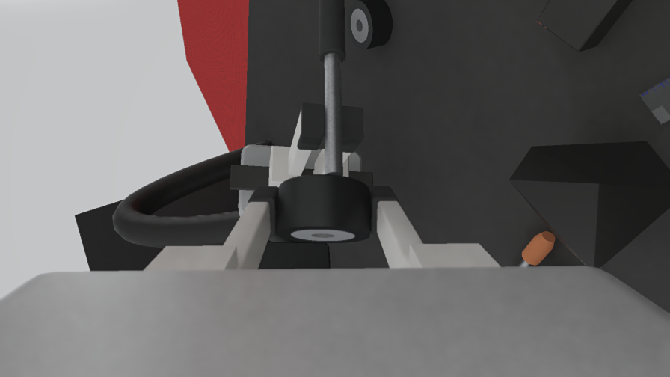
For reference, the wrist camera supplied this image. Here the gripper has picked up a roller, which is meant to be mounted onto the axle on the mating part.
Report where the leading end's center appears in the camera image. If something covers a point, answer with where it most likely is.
[324, 188]

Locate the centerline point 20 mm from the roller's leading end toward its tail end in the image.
[323, 233]

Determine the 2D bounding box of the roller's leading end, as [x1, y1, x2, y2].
[279, 173, 369, 200]

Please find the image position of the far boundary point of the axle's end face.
[334, 177]

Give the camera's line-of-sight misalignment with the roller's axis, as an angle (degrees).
73°

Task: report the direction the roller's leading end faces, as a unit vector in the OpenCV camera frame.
[0.02, -0.95, 0.30]

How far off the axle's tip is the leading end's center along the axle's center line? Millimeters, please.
7.4 mm

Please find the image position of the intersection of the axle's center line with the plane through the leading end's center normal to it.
[334, 190]

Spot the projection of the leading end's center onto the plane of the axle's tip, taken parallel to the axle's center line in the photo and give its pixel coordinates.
[324, 172]

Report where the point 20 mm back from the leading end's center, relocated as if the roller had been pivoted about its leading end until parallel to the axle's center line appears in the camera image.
[324, 233]

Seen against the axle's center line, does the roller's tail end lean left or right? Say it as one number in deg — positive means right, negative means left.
-2

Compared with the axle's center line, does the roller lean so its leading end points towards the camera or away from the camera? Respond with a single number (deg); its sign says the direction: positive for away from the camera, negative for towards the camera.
1

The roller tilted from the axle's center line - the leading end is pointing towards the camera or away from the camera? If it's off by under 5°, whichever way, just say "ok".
ok
